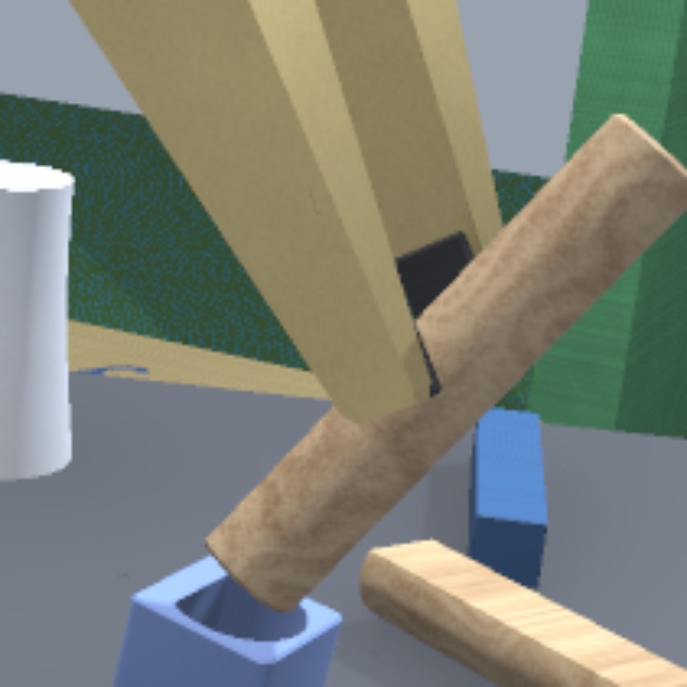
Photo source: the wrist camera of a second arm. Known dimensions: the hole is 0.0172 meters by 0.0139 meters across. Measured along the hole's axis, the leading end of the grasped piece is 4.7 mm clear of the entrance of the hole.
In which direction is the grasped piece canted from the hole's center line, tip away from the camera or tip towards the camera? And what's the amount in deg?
12 degrees towards

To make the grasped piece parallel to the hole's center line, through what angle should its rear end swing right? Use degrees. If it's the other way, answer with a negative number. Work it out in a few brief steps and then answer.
Tip at [242, 571]
50 mm back along its center line: [537, 266]
If it were straight, that would be at [340, 176]
The difference has a component of 218.0 px right
At about 8.95 px/mm, that's 218.0 / 8.95 = 24.4 mm
Its rear end leans asin(24.4 / 50) = 29° that way, so its tip points left
Final answer: -29

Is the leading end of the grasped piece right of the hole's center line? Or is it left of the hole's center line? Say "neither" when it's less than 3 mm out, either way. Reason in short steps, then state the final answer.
Tip at [242, 571], hole at [239, 605]
Gap along the axis ≈ 4.7 mm
Pushed straight in, it lands at [233, 605]
Its miss has a component of 5.1 px left
Scale that way ≈ 8.27 px/mm
Offset = 5.1 / 8.27 = 0.6 mm
Final answer: neither
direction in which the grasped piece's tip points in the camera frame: [-0.66, 0.72, 0.22]
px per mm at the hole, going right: 8.3
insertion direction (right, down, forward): [-0.18, 0.91, 0.38]
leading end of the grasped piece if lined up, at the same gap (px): [247, 571]
